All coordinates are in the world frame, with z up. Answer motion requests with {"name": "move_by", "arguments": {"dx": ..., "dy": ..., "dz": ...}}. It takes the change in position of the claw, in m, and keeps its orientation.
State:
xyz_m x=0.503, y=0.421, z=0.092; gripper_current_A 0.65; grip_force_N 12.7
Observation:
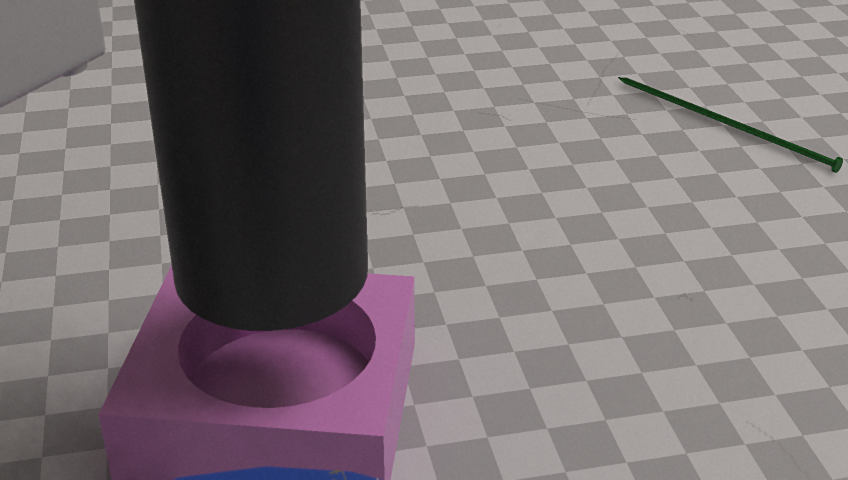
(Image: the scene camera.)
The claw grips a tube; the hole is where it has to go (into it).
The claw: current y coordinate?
0.421
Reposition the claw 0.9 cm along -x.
{"name": "move_by", "arguments": {"dx": -0.009, "dy": 0.000, "dz": 0.000}}
